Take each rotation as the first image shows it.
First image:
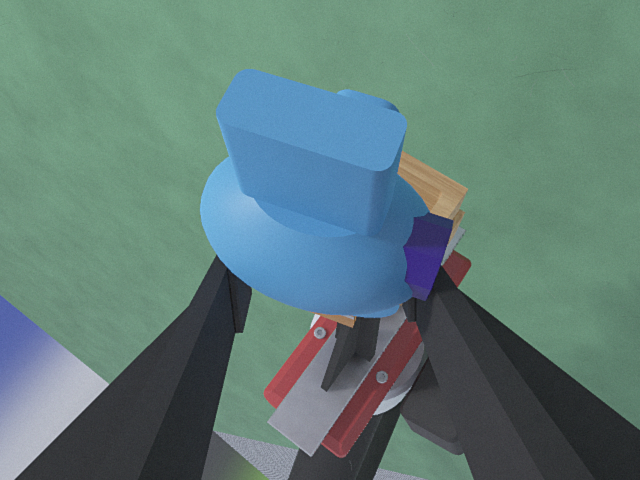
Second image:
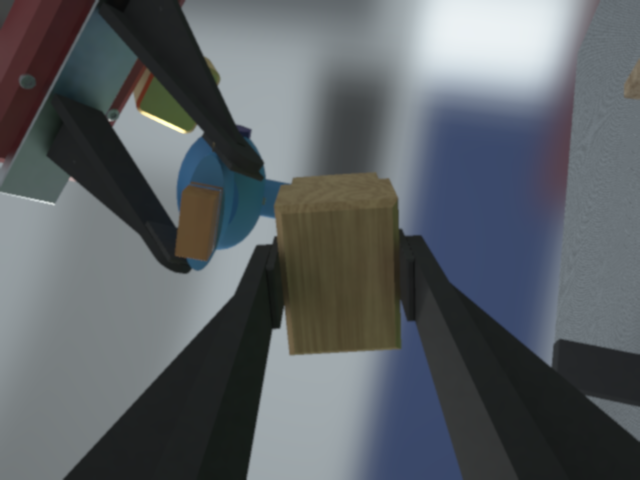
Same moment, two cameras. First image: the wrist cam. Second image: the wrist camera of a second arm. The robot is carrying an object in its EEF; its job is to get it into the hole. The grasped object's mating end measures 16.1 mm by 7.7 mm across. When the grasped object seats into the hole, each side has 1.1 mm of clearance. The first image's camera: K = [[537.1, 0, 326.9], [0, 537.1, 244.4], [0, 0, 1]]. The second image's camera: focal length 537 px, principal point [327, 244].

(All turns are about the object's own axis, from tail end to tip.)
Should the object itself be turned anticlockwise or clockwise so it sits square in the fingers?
Anticlockwise
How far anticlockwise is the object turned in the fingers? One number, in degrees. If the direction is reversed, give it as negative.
-25
